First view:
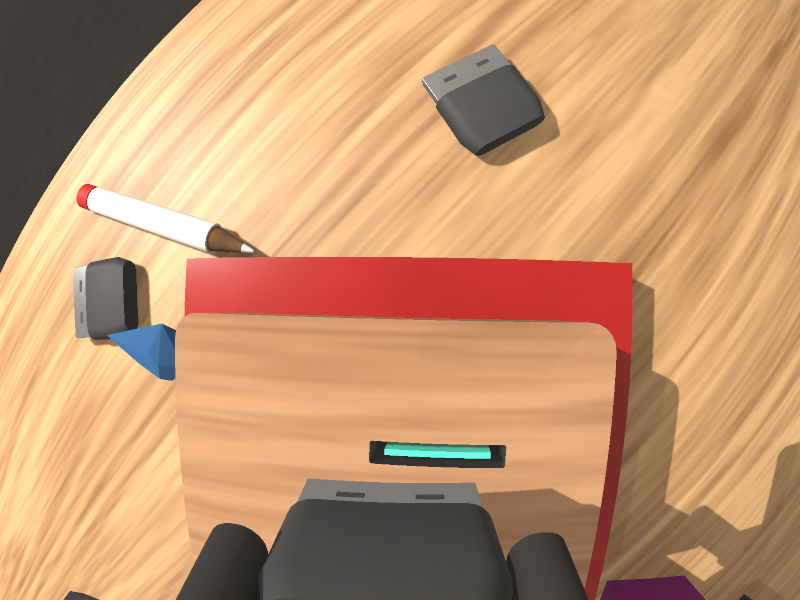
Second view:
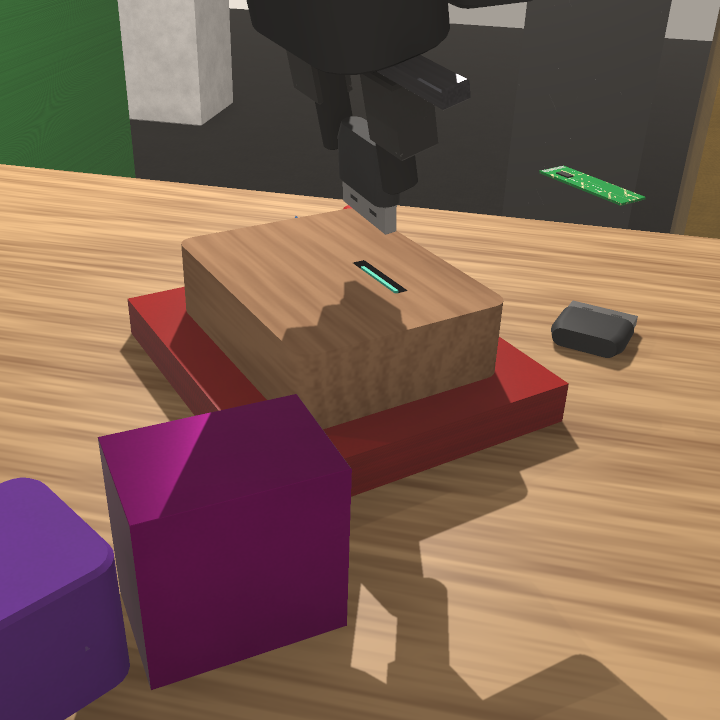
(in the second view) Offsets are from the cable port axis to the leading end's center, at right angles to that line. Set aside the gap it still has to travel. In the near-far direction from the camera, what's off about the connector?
It's too far from the camera.

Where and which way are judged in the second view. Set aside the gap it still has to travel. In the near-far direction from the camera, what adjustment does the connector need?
Move it nearer the camera.

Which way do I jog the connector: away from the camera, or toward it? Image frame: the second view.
toward

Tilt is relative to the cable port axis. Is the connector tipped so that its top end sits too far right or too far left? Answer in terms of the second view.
left

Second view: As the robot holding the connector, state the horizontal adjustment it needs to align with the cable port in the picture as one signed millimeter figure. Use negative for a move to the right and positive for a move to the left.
-4.6 mm

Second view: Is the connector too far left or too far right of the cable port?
left

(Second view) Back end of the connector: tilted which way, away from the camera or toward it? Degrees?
Toward the camera, 8°
